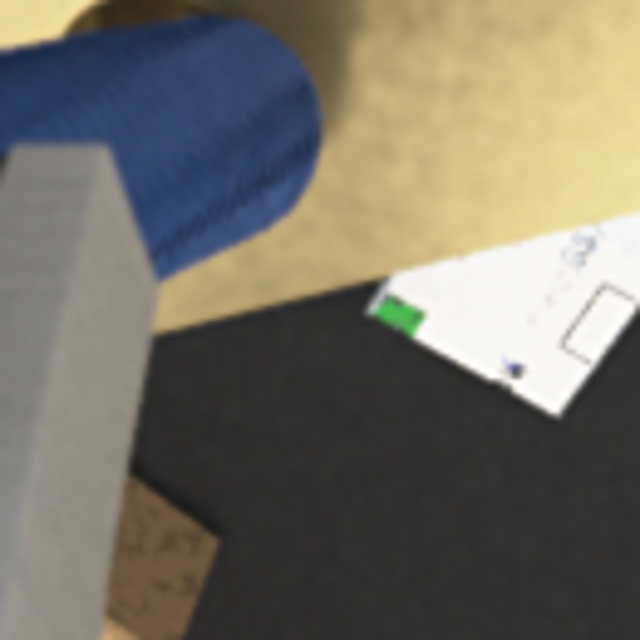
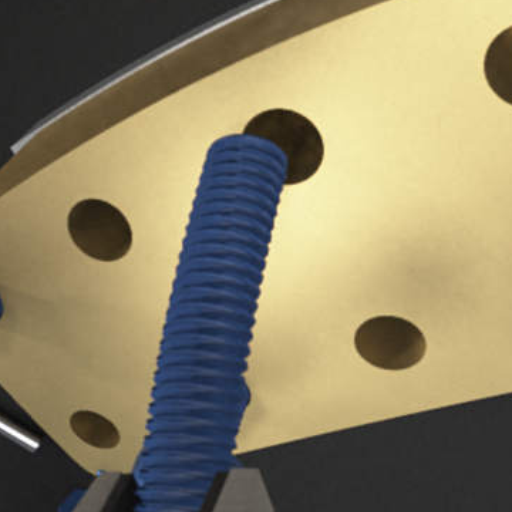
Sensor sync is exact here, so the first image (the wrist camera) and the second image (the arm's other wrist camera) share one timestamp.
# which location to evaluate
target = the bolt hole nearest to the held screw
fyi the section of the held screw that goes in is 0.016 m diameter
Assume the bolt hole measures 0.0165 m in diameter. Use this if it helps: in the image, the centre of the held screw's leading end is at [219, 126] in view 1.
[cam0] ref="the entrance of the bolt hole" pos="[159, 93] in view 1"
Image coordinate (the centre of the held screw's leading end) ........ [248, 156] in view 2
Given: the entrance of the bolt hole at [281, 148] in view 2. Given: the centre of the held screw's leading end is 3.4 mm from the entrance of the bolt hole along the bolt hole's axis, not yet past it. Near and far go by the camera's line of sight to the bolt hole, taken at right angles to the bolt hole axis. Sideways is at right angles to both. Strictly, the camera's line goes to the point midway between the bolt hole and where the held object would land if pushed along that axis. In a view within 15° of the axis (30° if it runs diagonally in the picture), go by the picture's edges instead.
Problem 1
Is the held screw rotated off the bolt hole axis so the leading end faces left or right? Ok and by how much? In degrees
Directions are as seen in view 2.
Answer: left, 16 deg

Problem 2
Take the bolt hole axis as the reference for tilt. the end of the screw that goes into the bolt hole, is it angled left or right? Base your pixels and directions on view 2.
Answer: left
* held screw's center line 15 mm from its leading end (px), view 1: [150, 148]
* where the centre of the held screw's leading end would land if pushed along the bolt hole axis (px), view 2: [254, 148]

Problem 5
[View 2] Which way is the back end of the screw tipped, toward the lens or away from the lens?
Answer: Away from the lens

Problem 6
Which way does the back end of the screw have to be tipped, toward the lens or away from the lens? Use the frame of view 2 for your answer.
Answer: Toward the lens

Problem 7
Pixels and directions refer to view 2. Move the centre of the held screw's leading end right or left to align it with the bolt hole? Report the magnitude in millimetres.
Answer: right, 4.5 mm

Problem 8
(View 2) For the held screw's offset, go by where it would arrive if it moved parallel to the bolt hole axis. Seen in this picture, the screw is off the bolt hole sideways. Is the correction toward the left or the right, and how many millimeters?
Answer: Toward the right, 4.5 mm
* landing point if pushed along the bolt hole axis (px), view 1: [233, 100]
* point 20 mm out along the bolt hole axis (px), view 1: [68, 256]
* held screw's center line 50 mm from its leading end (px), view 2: [193, 419]

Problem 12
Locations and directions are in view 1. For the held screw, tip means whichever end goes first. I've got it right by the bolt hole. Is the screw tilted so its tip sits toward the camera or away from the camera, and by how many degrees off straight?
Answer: Tip away from the camera, 24°

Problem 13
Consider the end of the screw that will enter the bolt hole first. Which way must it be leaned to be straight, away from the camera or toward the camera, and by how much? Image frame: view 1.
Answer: Toward the camera, 24°

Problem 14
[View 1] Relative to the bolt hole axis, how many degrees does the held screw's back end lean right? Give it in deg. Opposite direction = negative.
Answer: -13

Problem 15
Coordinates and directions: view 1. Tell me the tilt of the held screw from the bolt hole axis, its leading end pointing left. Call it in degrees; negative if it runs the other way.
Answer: -13
